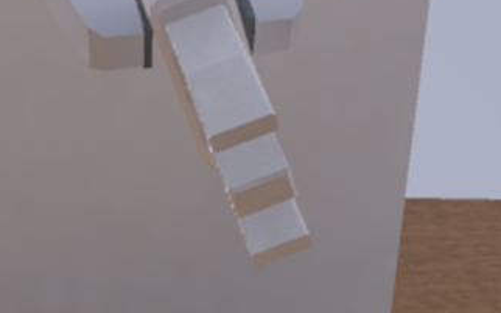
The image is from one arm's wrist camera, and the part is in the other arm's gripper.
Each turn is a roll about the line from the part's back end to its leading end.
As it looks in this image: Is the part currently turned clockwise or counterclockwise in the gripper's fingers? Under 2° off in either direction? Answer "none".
counterclockwise
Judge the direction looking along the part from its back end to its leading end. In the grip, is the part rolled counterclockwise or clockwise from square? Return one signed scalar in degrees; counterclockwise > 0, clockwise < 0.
-17
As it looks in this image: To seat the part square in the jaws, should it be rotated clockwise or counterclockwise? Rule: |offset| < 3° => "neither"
clockwise
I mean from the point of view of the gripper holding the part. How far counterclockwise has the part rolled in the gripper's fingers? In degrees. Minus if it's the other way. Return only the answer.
-17
